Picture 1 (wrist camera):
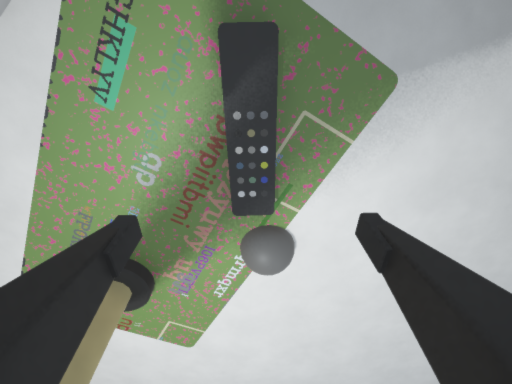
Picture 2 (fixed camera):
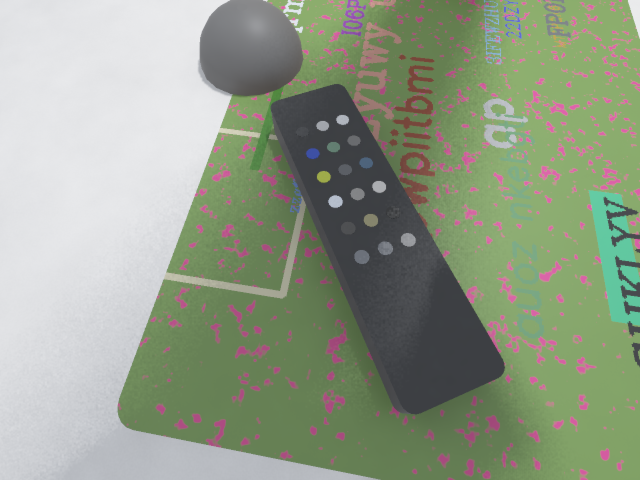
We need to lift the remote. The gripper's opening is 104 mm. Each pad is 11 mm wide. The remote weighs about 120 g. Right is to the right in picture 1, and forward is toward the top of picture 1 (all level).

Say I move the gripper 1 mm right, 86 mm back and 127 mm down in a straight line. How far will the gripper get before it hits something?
All the way
